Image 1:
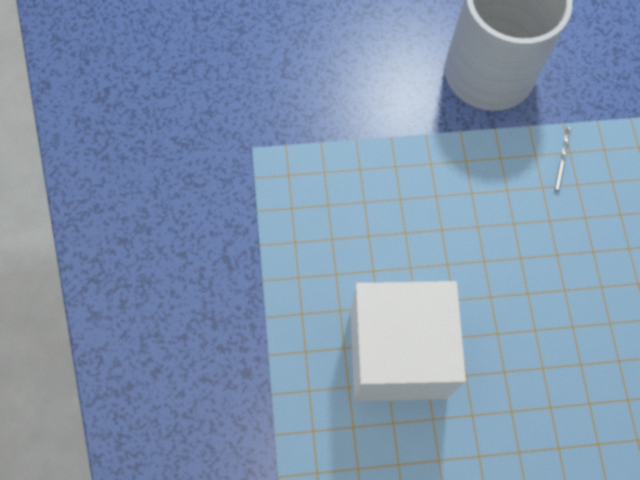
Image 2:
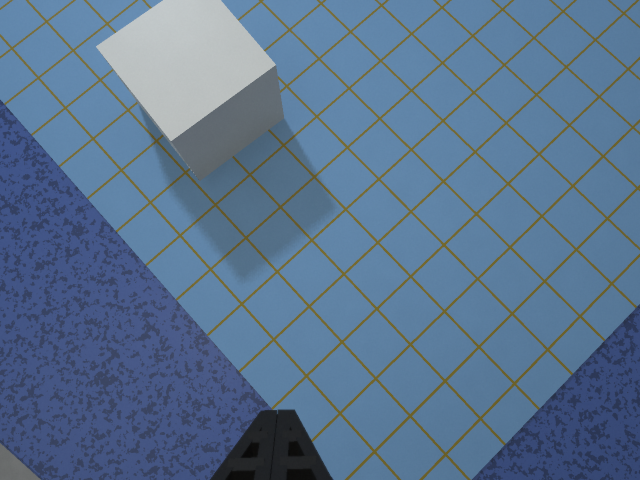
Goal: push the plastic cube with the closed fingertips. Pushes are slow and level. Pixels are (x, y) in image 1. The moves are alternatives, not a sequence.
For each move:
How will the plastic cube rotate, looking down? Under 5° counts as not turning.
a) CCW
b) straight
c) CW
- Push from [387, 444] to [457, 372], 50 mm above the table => a
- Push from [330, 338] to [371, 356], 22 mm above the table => a
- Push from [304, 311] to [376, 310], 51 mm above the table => c
